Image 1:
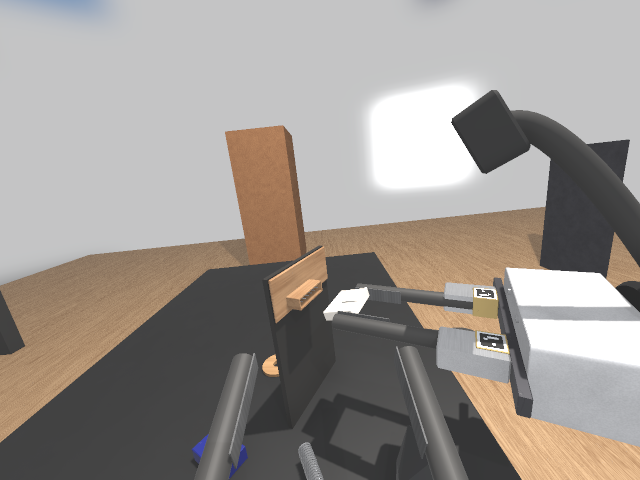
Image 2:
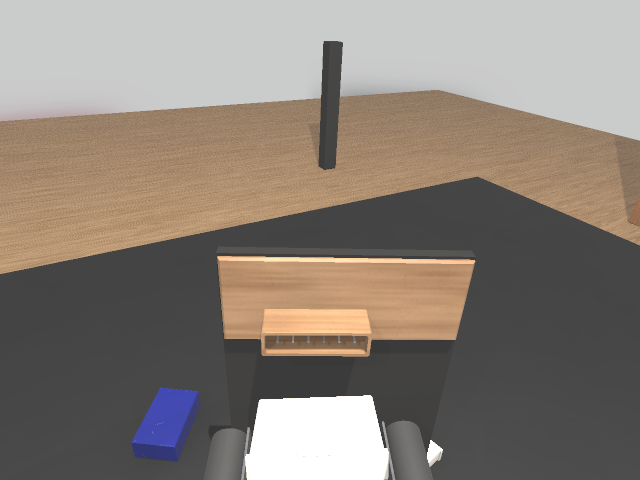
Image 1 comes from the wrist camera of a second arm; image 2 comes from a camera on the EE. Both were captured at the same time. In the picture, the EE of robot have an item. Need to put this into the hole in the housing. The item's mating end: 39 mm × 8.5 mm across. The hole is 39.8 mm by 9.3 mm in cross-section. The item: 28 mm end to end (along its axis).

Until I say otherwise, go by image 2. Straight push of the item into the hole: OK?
Not yet. Tilt the item's rear end 14 degrees farther from the camera, pivoting on its leading end. Roll it 3 degrees clockwise, as seen from its rear end. Move the item 1.0 mm right and 7.0 mm closer to the camera. Then guide it straight in.
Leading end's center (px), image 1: (334, 304)
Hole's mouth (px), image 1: (311, 294)
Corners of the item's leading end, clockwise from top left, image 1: (341, 290), (343, 298), (326, 320), (322, 312)
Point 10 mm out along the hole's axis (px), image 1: (320, 295)
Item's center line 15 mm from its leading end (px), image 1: (348, 303)
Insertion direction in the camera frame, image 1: [-0.89, -0.02, 0.46]
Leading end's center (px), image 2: (316, 407)
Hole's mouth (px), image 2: (316, 344)
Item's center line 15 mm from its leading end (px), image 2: (316, 438)
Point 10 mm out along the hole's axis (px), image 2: (317, 363)
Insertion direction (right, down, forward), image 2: [-0.04, -0.48, 0.87]
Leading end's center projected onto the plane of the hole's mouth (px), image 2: (314, 358)
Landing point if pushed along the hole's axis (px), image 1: (312, 301)
